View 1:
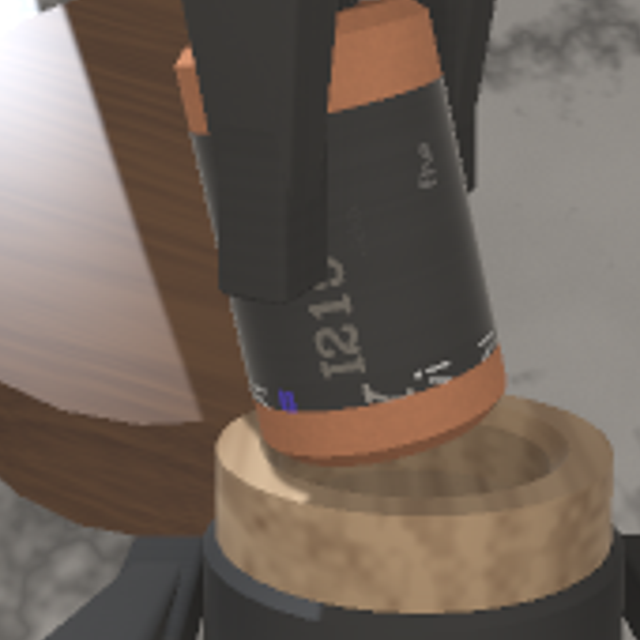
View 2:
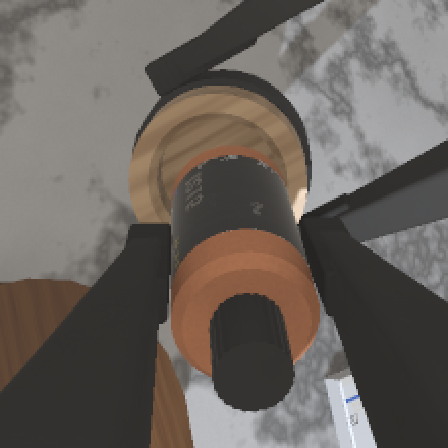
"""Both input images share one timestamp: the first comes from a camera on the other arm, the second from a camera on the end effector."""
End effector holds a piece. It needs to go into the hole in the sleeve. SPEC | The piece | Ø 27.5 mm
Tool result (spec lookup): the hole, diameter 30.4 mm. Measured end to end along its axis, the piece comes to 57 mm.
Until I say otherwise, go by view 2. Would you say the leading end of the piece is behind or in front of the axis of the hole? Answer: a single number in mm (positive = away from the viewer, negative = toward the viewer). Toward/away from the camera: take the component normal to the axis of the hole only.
1.1

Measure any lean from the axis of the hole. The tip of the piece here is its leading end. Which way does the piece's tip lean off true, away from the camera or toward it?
Toward

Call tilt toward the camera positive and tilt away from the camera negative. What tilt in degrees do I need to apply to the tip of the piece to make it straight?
-9°

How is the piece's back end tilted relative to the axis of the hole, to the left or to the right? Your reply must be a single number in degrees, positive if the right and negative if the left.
10

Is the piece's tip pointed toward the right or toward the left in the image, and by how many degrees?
Toward the left, 10°
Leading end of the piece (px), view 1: (388, 420)
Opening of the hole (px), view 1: (414, 441)
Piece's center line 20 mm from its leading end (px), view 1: (349, 246)
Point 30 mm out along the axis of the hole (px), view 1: (417, 174)
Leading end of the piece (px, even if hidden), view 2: (228, 194)
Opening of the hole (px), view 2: (217, 182)
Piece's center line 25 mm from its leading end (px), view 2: (237, 257)
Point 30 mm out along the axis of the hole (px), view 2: (205, 232)
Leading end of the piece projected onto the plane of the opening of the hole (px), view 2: (229, 189)
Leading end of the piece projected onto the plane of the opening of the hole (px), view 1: (388, 446)

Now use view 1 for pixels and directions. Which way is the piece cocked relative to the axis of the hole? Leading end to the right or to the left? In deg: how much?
Right, 13 degrees

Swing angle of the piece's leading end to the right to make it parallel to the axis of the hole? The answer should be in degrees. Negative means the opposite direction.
-13
